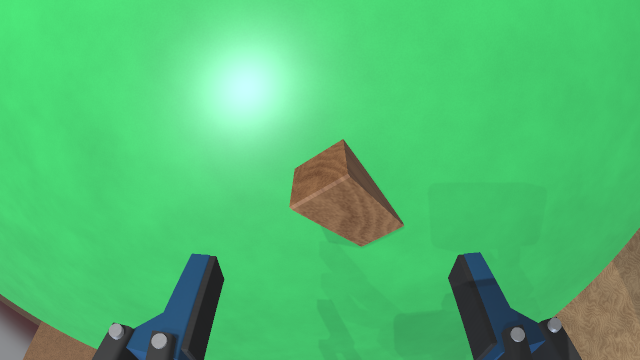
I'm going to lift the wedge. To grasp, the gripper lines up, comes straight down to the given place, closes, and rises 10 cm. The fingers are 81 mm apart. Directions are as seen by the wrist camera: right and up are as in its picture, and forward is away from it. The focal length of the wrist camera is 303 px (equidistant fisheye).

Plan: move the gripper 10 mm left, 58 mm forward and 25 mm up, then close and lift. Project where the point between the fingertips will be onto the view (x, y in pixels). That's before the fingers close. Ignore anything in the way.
(312, 189)

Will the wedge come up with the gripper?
Yes
